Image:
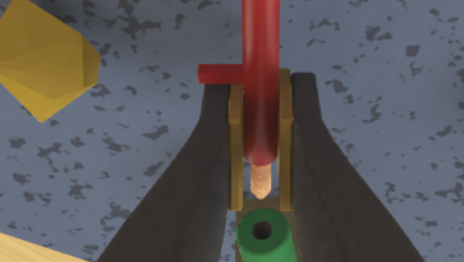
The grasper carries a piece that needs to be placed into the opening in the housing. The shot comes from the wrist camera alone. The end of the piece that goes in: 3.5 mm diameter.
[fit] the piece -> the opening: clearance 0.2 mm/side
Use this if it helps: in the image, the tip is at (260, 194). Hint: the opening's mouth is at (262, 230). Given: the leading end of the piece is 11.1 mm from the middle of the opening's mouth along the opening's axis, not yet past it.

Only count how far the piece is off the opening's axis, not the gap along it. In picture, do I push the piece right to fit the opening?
No
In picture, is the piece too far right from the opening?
Yes
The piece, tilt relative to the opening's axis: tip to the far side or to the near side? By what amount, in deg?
Near side, 2°
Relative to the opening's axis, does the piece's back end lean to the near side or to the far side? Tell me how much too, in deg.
Far side, 2°
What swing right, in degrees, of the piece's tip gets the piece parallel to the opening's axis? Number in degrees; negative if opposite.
9
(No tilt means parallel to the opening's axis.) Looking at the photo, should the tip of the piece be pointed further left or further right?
It should be pointed further right.
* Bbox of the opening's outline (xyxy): [251, 221, 272, 240]
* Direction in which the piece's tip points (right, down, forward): [0.00, 0.81, 0.59]
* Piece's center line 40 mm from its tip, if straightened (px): (220, 37)
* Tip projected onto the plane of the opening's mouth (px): (269, 229)
